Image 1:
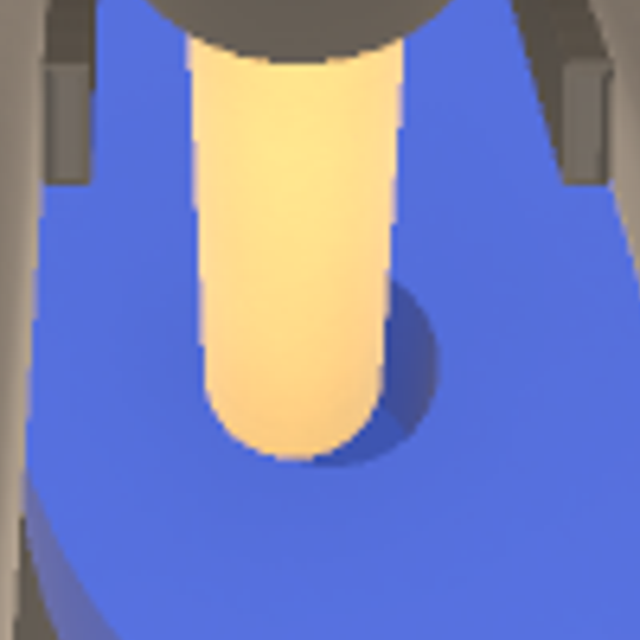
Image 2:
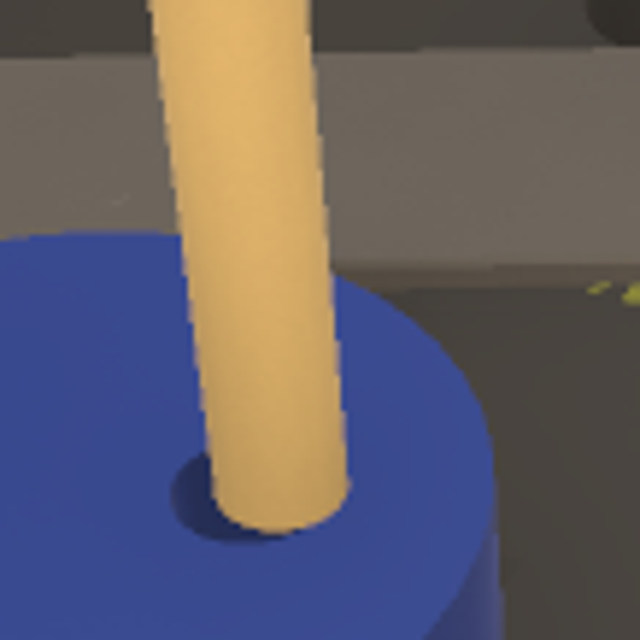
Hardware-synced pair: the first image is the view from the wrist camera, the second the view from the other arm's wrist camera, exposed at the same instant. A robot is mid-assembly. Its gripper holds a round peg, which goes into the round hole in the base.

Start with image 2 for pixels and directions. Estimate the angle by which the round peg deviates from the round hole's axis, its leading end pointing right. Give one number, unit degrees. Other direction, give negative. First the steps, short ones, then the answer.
Leading end at (281, 487)
30 mm back along its center line: (243, 135)
If it were straight, that would be at (237, 134)
The difference has a component of 6.0 px right
At about 15.1 px/mm, that's 6.0 / 15.1 = 0.4 mm
Its upper end leans asin(0.4 / 30) = 1° that way, so its leading end points left
Answer: -1

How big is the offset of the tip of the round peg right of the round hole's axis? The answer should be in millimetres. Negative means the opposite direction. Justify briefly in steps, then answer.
Leading end at (281, 487), round hole at (252, 490)
Gap along the axis ≈ 0.2 mm
Pushed straight in, it lands at (281, 489)
Its miss has a component of 29.7 px right
Scale that way ≈ 13.45 px/mm
Offset = 29.7 / 13.45 = 2.2 mm
Answer: 2.2

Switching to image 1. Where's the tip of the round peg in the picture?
(292, 373)

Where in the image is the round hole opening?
(329, 361)

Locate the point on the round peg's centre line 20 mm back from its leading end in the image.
(294, 241)

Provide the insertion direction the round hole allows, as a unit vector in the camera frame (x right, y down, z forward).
[0.02, 0.48, 0.88]

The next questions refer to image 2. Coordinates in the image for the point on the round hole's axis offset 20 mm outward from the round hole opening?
(221, 264)

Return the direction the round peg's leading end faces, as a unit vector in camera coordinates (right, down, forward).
[0.01, 0.67, 0.74]

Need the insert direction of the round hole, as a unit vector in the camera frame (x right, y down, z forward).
[0.02, 0.67, 0.74]

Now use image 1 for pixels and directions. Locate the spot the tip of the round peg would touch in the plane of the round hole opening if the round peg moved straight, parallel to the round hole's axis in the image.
(292, 374)

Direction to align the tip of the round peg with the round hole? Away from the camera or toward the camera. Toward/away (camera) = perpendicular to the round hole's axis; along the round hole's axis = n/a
away

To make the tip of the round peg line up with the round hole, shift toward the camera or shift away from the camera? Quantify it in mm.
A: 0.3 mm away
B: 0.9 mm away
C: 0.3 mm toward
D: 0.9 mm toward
B
